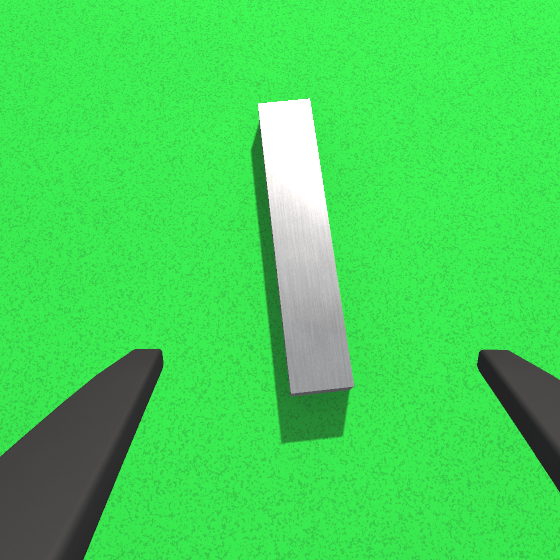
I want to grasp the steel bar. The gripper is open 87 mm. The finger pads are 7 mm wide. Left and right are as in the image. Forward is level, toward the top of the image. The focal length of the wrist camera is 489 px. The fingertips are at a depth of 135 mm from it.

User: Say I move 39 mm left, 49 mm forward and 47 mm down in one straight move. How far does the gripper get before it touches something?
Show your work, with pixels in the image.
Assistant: Path of the gripper's tip: (320, 358) to (210, 255)
Height above the table: 89 mm to 42 mm
Nothing is in the way.
Answer: All the way

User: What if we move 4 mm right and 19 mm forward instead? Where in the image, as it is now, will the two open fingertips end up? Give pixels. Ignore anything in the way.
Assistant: (180, 292) and (482, 293)

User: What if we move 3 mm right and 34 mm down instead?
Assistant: (194, 375) and (448, 375)

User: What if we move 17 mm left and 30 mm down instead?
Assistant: (134, 372) and (394, 373)

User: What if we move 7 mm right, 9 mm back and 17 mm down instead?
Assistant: (197, 397) and (484, 398)
